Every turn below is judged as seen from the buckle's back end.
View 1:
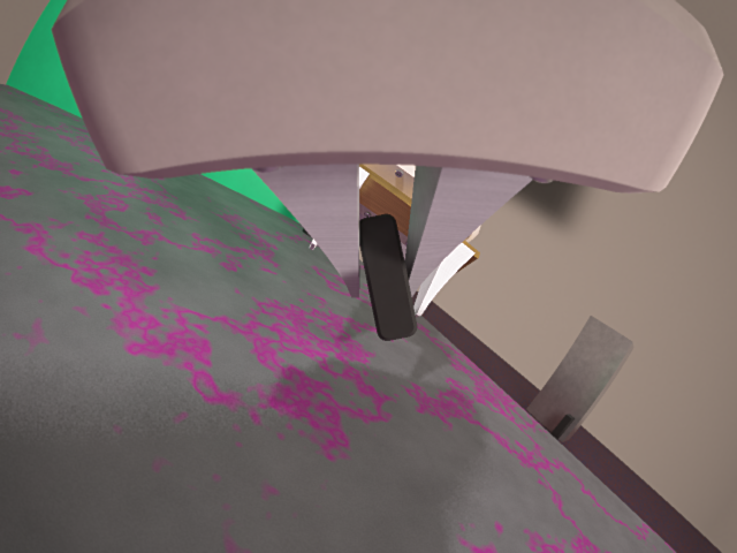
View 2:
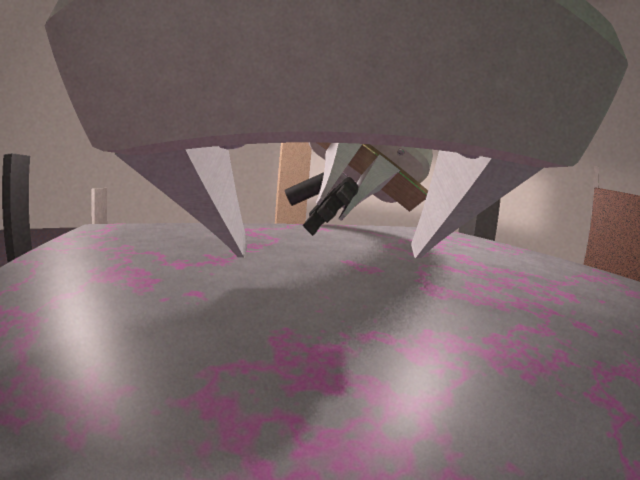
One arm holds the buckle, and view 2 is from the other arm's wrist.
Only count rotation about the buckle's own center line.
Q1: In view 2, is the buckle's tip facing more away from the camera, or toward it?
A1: toward
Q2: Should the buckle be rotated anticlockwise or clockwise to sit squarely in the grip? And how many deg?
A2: clockwise, 11°
